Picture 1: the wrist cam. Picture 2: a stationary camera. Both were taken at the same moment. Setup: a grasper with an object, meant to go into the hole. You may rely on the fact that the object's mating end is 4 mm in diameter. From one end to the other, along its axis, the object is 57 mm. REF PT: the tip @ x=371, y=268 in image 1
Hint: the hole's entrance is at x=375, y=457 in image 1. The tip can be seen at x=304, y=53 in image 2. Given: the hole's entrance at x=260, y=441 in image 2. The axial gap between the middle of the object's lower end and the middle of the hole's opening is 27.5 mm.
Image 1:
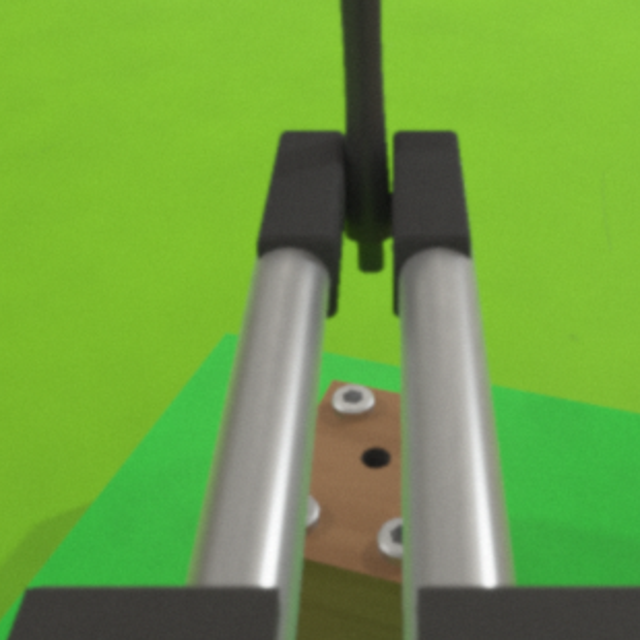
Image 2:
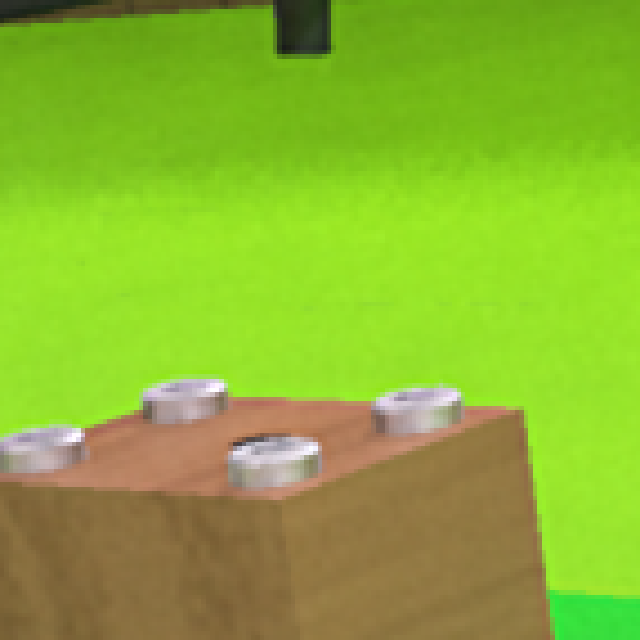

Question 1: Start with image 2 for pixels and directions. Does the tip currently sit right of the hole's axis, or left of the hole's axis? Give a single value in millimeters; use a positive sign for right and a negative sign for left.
7
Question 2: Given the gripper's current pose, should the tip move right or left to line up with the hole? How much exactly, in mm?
7 mm left
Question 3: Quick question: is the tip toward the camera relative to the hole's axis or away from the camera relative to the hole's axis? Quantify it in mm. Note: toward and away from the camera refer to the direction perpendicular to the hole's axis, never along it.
3 mm toward
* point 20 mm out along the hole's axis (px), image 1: x=375, y=343
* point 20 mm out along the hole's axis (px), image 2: x=219, y=169
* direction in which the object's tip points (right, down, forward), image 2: [0.03, 0.95, 0.33]
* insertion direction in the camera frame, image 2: [0.13, 0.94, 0.31]
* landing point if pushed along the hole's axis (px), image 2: x=359, y=435
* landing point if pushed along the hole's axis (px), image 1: x=372, y=422
